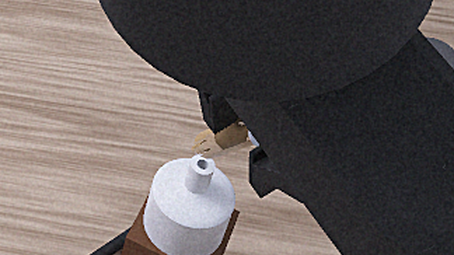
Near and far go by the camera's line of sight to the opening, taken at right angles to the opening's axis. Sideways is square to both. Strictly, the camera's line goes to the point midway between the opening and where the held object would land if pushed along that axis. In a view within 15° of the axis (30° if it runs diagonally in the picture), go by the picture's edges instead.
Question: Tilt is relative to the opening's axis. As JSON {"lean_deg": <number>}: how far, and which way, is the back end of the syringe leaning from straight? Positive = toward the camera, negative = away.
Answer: {"lean_deg": 24.3}
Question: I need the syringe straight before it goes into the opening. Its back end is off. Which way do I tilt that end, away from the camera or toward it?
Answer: Away from the camera.
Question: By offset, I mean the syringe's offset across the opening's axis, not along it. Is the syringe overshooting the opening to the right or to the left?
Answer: left
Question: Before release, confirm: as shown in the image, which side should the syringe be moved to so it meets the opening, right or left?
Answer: Right
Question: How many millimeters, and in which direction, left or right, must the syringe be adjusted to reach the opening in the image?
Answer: 4.1 mm, right
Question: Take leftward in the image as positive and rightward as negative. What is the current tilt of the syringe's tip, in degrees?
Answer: 13.5°
